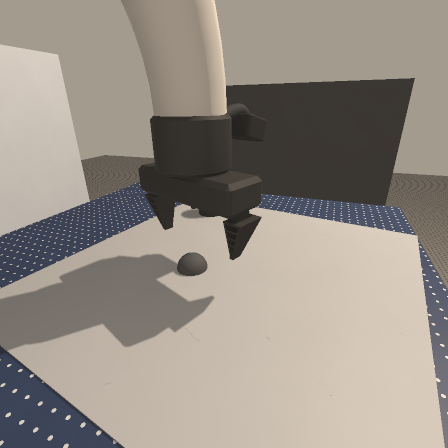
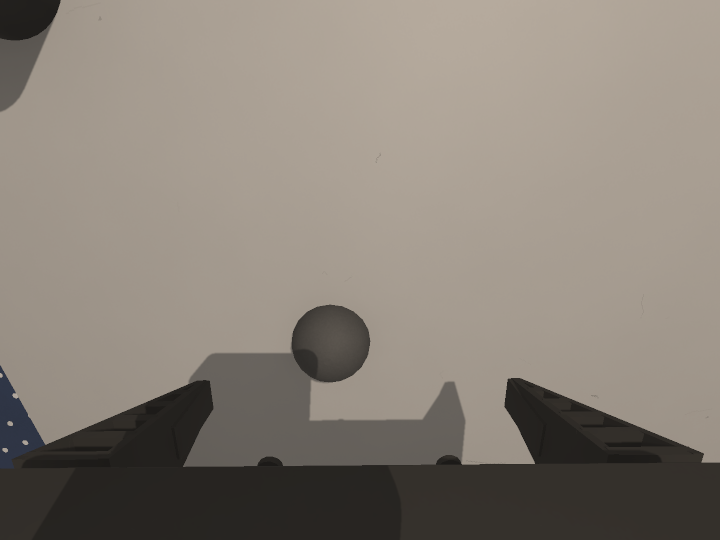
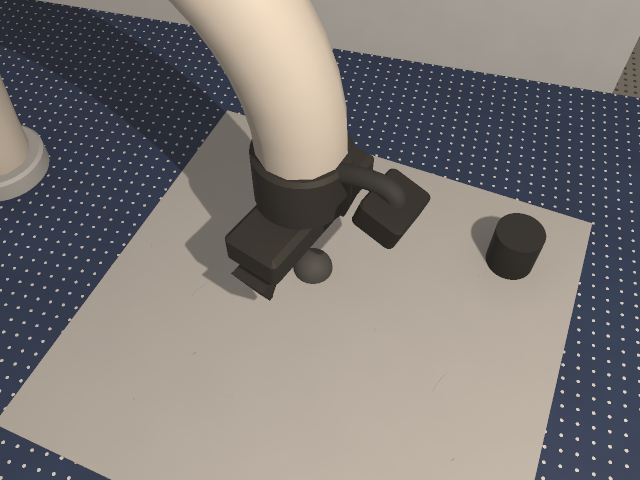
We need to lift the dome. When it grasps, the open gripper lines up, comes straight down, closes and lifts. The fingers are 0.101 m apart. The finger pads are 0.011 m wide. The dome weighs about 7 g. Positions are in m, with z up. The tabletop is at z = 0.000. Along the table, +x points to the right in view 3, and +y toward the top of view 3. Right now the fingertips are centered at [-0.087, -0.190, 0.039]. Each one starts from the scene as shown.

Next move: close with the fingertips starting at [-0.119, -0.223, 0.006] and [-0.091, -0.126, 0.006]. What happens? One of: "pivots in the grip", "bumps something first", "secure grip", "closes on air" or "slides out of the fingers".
closes on air

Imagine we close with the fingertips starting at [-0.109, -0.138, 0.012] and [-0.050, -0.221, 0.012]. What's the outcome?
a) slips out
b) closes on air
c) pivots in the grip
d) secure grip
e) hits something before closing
a

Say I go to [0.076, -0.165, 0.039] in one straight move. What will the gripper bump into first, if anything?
Nothing
